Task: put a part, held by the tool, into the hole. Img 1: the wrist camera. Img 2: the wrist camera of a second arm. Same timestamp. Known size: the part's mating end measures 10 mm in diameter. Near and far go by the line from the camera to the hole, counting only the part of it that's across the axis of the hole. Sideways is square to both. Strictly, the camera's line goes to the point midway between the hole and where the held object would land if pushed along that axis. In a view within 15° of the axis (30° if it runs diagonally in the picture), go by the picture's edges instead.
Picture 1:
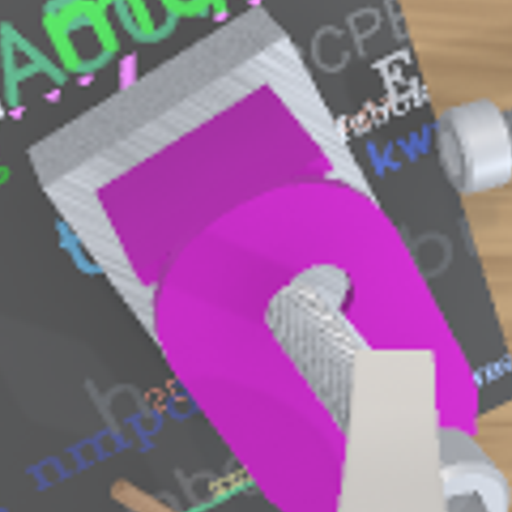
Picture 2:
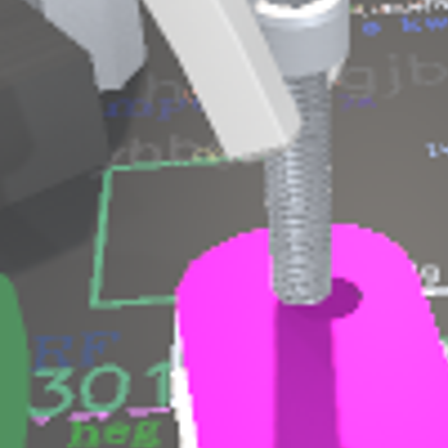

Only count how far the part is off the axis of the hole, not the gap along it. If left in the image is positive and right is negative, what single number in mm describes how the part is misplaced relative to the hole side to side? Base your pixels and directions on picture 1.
+3.7 mm
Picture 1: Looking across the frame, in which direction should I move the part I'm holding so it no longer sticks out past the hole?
To the right.
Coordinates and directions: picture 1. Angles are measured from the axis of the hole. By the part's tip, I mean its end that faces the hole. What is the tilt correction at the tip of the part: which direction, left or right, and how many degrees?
Right, 3°
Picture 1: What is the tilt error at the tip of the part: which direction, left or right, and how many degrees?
Left, 3°
